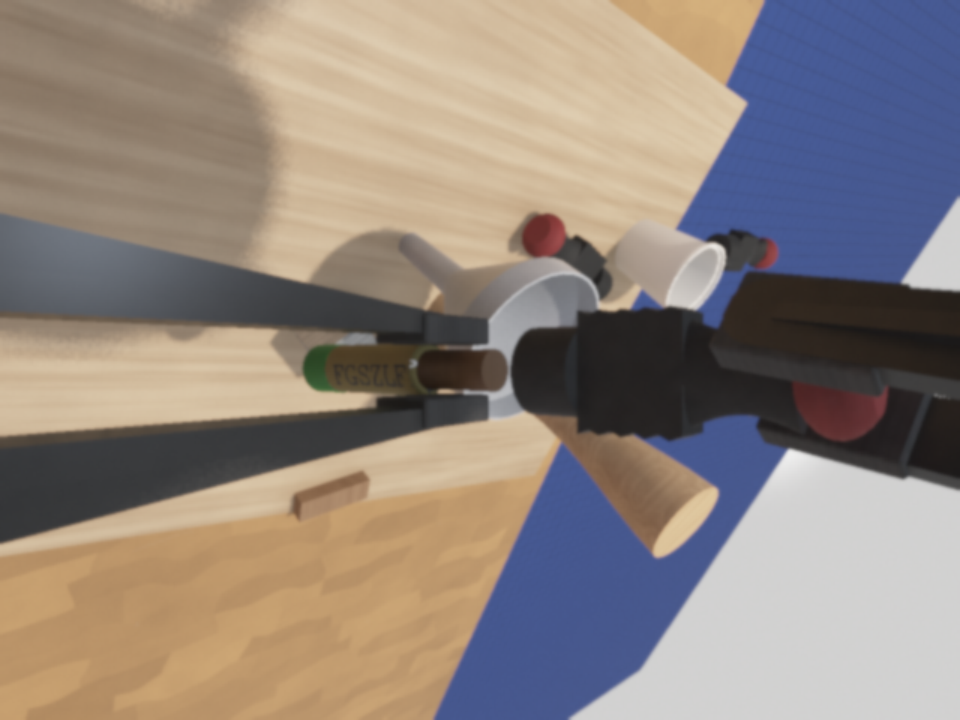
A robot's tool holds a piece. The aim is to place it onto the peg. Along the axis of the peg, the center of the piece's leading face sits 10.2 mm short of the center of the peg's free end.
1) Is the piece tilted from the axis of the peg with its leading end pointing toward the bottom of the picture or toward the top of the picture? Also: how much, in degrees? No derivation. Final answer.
0°

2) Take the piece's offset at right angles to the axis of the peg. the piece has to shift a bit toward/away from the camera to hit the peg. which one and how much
toward, 1.5 mm

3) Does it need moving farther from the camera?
No.
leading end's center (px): [535, 371]
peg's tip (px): [495, 370]
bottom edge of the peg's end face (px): [495, 392]
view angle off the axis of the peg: 52°
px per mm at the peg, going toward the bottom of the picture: 4.4
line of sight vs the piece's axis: 55°
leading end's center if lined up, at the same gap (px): [531, 371]
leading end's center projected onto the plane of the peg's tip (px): [499, 370]
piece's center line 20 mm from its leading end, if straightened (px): [616, 372]
